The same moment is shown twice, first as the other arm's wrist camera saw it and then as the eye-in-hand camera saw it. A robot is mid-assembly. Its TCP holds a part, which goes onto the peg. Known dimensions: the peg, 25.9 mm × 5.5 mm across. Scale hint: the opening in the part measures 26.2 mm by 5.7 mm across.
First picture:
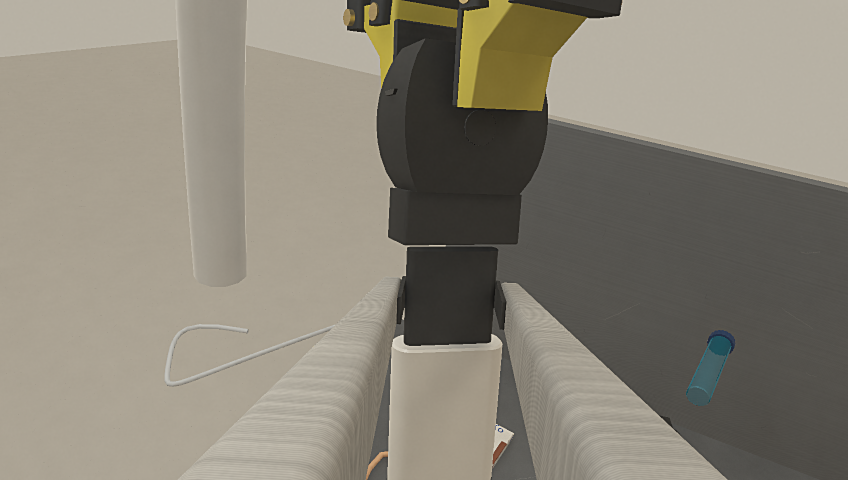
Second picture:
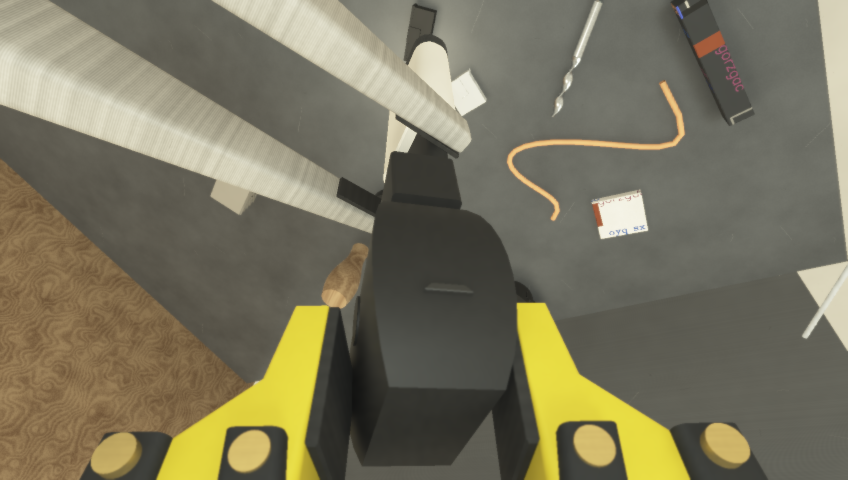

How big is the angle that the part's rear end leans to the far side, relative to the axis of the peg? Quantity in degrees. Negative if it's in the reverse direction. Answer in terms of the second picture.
3.3
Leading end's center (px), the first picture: [453, 241]
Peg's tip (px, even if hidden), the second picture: [418, 213]
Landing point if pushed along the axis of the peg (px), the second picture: [407, 206]
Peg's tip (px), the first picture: [452, 248]
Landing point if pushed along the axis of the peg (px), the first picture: [452, 251]
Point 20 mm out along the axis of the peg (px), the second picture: [419, 273]
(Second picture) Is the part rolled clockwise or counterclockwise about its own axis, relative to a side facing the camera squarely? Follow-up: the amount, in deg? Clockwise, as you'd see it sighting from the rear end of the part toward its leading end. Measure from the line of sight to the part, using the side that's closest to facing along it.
14.3° clockwise
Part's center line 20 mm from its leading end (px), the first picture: [458, 167]
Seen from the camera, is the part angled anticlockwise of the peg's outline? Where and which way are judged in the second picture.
Yes
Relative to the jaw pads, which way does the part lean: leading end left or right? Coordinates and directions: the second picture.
Left
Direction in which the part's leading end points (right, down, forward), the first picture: [-0.06, 0.99, 0.16]
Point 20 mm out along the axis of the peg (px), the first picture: [457, 177]
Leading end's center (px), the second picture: [407, 214]
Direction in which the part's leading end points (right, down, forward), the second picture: [-0.08, -0.71, 0.70]
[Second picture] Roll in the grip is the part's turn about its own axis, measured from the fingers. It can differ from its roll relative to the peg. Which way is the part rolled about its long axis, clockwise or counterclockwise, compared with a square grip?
Clockwise
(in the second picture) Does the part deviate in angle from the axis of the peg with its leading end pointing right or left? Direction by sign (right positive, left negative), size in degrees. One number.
-3.8
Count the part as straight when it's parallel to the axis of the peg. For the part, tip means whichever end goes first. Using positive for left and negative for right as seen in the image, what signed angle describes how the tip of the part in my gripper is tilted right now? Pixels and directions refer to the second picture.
3.8°
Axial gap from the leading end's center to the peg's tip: 3.1 mm
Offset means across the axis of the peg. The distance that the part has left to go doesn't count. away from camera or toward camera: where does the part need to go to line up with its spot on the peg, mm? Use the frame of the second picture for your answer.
away from camera, 2.1 mm
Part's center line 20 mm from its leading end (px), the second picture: [412, 281]
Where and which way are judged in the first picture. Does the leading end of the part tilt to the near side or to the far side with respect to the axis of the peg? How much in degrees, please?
5.0° to the near side
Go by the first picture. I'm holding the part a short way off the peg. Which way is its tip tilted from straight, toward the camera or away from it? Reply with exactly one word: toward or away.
toward
